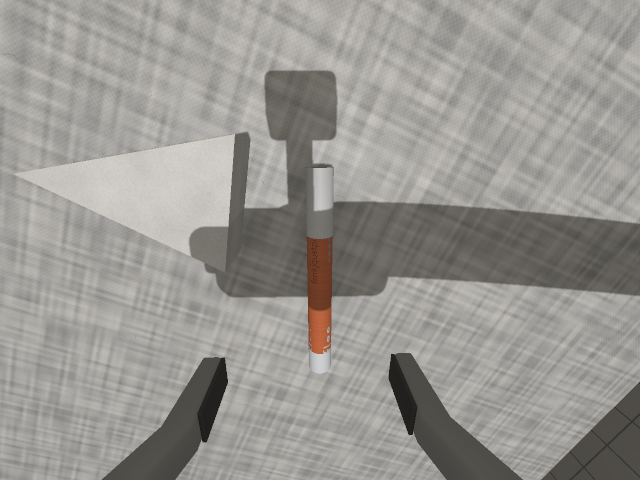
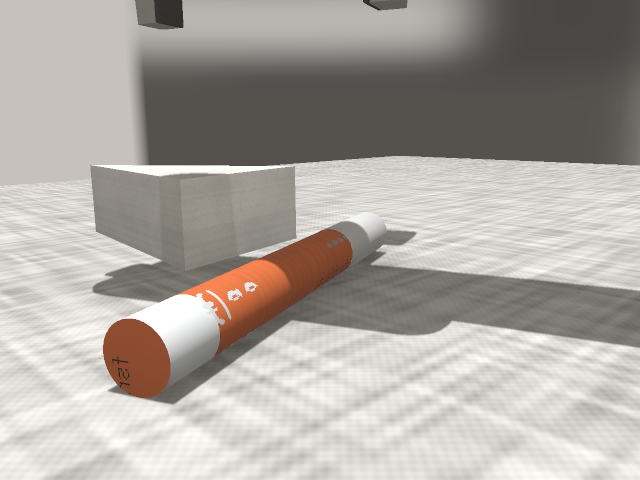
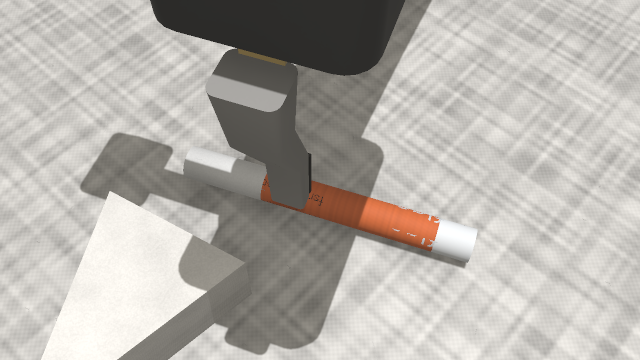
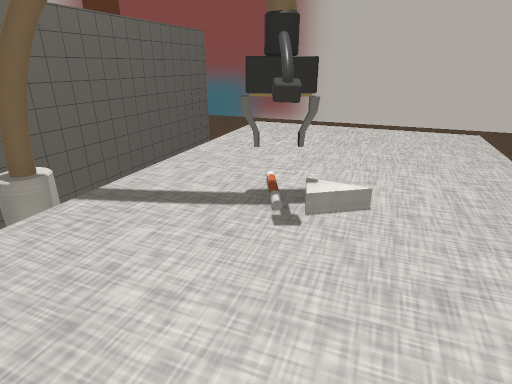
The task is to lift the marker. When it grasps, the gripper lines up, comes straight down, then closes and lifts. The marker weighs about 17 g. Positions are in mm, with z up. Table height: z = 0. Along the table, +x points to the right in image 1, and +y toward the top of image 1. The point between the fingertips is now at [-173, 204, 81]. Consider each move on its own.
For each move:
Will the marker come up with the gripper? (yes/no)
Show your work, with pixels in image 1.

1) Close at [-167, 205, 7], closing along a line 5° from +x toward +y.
Open fingertips: [271, 281] and [365, 272]
Their height above the table: 7 mm
Way in: clear.
The fingers overlap it by 9 mm from their tips.
Width at the pads: 16 mm
Once gripped, the pads press on it head-on.
Weight: about 17 g
Center of mass: [319, 278], 1 mm horizontally from the middle of where it's gripped
The pads can hold that.
Answer: yes

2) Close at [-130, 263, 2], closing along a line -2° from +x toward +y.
Open fingertips: [327, 185] and [428, 187]
Their height above the table: 2 mm
Way in: a finger hits the marker at [320, 197].
Answer: no

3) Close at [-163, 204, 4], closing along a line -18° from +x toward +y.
Open fingertips: [278, 264] and [367, 289]
Their height above the table: 4 mm
Way in: clear.
The fingers overlap it by 12 mm from their tips.
Width at the pads: 20 mm
Once gripped, the pads press on it head-on.
Weight: about 17 g
Center of mass: [319, 278], 0 mm horizontally from the middle of where it's gripped
The pads can hold that.
Answer: yes
